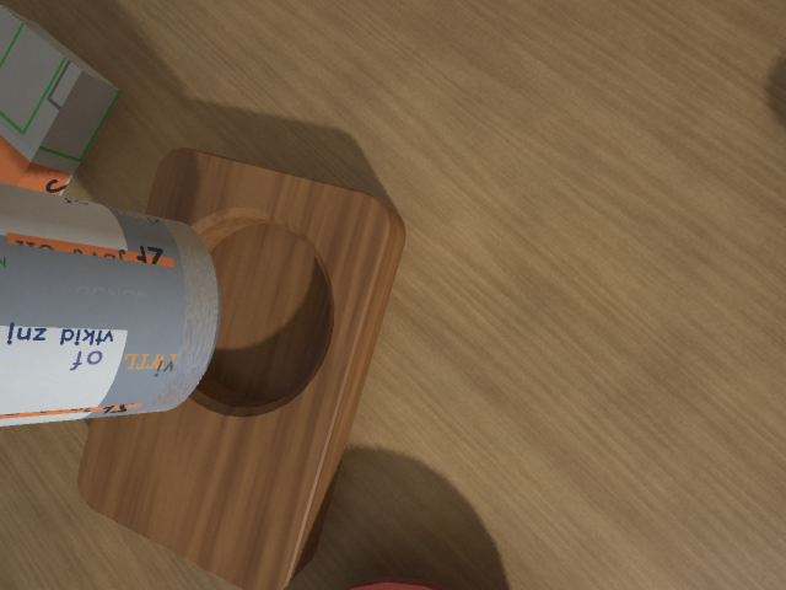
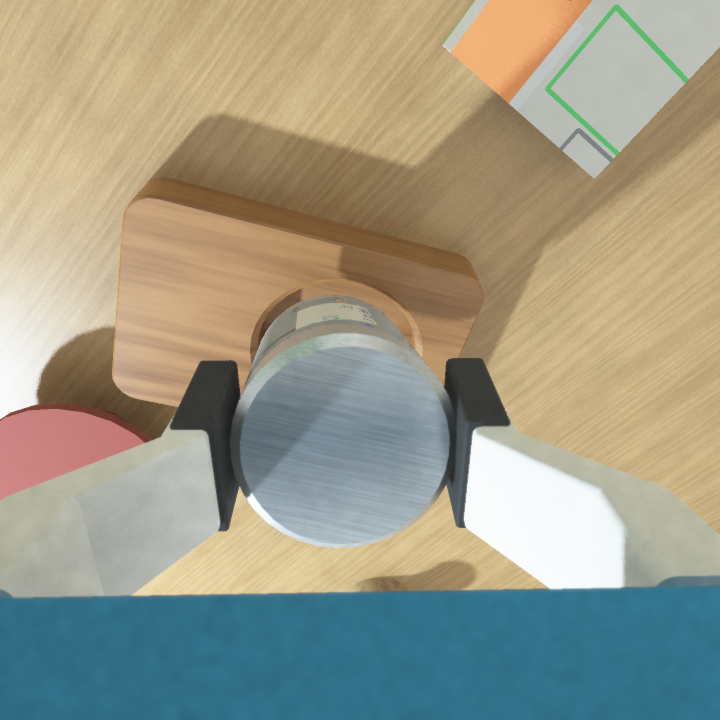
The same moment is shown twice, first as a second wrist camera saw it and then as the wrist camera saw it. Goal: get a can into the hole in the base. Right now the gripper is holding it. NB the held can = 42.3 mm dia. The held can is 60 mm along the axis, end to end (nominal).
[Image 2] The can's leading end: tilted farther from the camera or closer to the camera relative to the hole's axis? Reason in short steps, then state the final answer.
If it were straight, the can would be seen about 35° from end-on
It's seen about 14° from end-on
Its rear end leans 35 - 14 = 21° closer to the camera, so its leading end points farther from the camera
=> Farther

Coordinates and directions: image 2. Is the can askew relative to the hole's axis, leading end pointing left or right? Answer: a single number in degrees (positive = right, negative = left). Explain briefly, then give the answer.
Leading end at [332, 368]
50 mm back along its center line: [343, 430]
If it were straight, that would be at [329, 505]
The difference has a component of 12.0 px right
At about 4.9 px/mm, that's 12.0 / 4.9 = 2.4 mm
Its rear end leans asin(2.4 / 50) = 3° that way, so its leading end points left
=> -3

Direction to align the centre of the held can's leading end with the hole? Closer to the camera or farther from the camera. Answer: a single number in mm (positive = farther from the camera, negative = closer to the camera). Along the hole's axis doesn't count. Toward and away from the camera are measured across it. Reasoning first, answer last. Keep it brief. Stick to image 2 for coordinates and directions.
Image 2: leading end at [332, 368], hole at [336, 356]
Image 1: leading end at [170, 315], hole at [237, 311]
Let g be the gap along the axis, d the offset away from image 2's camera, and s the offset to the right in image 2
s ≈ -1.2 mm
In image 2 it looks 3.5 mm out along the axis: 0.56 g + 0.83 d = 3.5
In image 1 it looks 14.5 mm out along the axis: 0.55 g - 0.83 d - 0.05 s = 14.5
Solving: g = 16.2 mm, d = -6.7 mm
=> 6.7
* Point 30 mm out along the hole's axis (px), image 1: [149, 311]
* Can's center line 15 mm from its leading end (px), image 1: [100, 311]
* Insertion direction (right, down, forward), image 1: [0.29, 0.03, 0.96]
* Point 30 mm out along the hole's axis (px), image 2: [336, 418]
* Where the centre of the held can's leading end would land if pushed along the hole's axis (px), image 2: [333, 338]
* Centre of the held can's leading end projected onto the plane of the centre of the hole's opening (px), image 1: [215, 314]

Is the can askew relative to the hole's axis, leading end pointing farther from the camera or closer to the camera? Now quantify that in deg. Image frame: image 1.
21° closer
